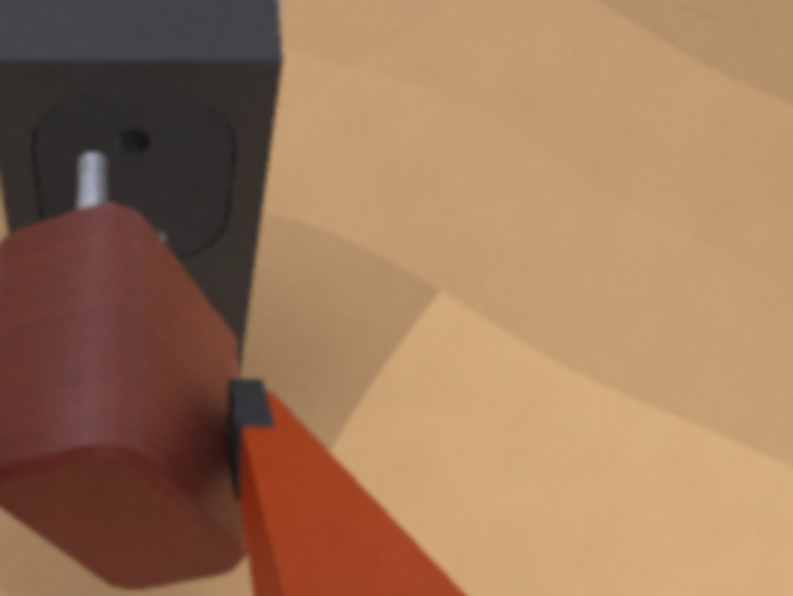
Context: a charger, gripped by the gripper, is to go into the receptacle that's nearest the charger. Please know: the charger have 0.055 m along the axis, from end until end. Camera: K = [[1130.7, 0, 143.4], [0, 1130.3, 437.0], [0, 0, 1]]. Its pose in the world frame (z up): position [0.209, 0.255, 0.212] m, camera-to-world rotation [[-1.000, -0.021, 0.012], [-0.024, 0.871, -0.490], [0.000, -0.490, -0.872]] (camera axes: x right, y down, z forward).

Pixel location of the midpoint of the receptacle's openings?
(133, 184)
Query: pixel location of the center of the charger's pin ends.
(124, 200)
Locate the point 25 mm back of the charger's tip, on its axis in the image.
(122, 337)
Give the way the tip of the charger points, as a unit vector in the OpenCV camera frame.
[0.00, -0.87, 0.49]
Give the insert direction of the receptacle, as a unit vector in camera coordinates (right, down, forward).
[0.00, -0.87, 0.49]
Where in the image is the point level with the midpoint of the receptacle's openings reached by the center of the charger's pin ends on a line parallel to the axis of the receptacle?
(124, 154)
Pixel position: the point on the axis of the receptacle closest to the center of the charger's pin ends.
(133, 229)
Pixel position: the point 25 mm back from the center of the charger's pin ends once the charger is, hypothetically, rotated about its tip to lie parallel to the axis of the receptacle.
(122, 337)
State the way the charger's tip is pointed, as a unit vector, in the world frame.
[0.02, -1.00, 0.00]
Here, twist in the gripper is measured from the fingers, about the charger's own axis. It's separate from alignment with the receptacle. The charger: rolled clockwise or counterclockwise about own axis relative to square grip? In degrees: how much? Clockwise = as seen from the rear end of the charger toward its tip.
27° counterclockwise
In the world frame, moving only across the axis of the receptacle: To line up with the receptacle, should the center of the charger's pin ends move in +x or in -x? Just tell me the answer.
-x
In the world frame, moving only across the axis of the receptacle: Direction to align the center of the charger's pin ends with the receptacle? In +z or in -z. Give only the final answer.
-z
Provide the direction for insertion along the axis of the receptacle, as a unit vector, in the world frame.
[0.02, -1.00, 0.00]
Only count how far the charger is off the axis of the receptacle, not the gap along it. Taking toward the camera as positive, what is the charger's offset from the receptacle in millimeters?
7 mm
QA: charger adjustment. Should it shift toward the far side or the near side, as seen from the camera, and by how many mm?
Far side, 7 mm
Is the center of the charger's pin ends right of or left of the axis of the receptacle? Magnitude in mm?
2 mm left
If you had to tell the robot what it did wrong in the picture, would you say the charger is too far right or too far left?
I'd say it's too far left.
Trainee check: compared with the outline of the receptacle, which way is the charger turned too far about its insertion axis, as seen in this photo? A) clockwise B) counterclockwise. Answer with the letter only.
B
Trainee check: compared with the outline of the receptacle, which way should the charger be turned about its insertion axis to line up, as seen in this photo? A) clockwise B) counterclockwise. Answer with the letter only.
A
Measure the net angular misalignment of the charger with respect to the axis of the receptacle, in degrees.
0
